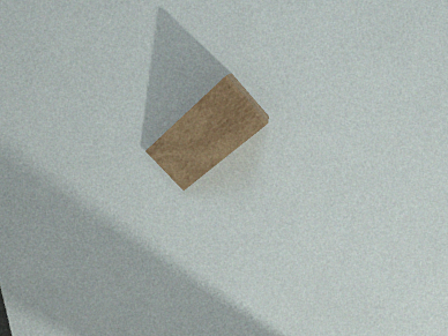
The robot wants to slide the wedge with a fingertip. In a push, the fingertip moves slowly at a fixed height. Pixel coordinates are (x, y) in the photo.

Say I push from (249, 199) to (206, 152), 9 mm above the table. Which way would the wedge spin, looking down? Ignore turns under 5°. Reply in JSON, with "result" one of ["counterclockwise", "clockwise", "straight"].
{"result": "clockwise"}
